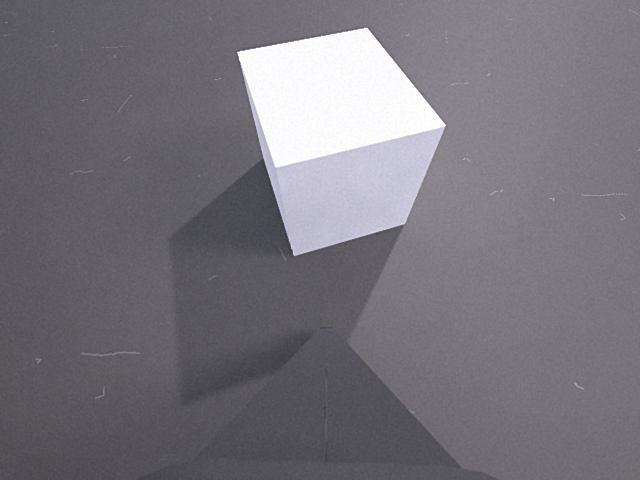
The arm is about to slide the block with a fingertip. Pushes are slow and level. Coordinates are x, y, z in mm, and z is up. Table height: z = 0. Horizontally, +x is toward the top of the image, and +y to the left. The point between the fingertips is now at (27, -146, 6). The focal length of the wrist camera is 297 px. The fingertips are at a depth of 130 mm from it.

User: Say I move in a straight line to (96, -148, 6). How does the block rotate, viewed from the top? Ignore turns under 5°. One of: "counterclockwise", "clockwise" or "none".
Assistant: none

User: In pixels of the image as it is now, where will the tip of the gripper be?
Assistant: (328, 205)

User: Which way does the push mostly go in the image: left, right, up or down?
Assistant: up

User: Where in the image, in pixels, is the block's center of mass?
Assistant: (329, 146)
